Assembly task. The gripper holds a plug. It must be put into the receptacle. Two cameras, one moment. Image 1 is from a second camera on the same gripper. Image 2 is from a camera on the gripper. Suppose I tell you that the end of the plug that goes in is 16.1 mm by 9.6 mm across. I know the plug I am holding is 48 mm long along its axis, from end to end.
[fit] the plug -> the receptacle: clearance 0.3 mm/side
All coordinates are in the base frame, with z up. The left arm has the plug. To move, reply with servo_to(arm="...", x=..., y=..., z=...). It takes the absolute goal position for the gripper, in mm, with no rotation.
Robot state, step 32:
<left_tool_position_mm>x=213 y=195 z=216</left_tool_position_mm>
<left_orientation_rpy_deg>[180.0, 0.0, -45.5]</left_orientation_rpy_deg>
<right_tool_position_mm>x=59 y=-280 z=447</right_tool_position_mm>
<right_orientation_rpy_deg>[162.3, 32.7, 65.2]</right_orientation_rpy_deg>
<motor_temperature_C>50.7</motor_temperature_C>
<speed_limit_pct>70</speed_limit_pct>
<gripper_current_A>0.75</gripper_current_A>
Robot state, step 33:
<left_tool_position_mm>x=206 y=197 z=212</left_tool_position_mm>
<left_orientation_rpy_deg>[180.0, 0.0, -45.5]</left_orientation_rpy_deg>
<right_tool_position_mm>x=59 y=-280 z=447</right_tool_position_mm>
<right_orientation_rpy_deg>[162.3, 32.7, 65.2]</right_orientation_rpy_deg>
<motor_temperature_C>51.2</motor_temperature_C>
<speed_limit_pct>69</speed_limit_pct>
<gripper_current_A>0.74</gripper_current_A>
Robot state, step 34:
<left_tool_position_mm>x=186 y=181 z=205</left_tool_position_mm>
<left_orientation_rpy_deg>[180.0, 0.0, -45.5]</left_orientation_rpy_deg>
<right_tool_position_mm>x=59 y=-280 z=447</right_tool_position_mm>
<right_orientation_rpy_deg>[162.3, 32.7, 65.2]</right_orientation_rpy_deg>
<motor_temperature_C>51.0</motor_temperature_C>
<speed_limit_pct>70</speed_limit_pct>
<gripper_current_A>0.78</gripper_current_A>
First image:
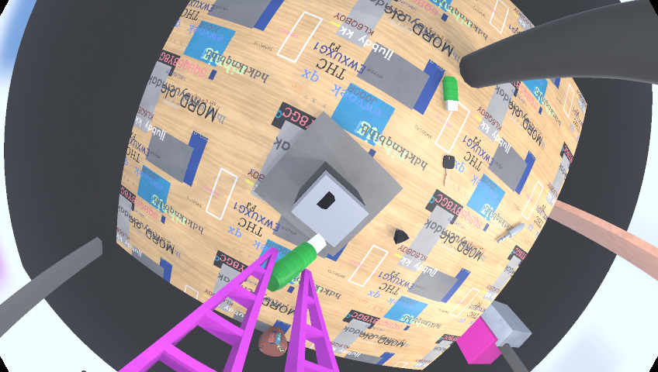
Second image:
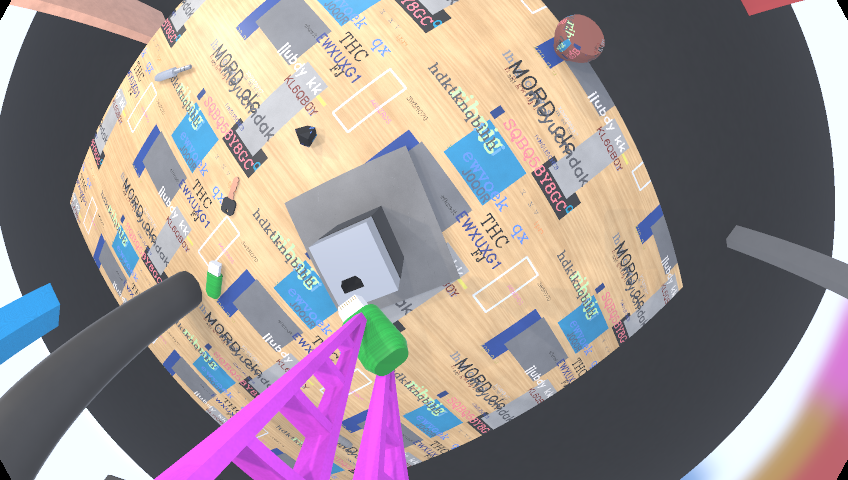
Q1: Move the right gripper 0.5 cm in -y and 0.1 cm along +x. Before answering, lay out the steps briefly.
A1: Now at x=59 y=-280 z=447
Move by x=1 y=-5 z=0
x: 59 + 1 = 60
y: -280 - 5 = -285
z: 447 + 0 = 447
So: servo_to(arm="right", x=60, y=-285, z=447)
